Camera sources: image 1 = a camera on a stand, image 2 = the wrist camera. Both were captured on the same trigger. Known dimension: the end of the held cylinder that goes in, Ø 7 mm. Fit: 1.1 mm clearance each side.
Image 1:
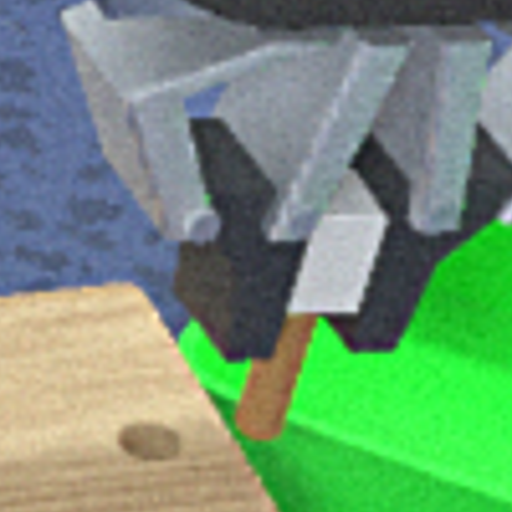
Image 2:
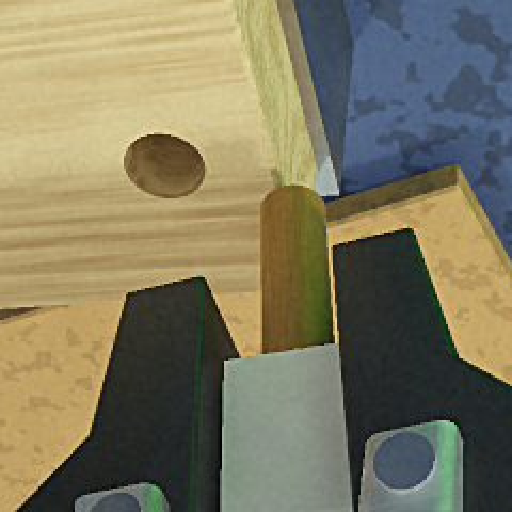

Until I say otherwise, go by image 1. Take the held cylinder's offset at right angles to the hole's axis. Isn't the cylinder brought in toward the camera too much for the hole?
No
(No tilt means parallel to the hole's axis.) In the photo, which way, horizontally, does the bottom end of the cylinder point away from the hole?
Left
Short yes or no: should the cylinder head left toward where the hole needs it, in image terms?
Yes
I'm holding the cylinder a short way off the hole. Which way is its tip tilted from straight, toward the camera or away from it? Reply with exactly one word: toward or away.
toward
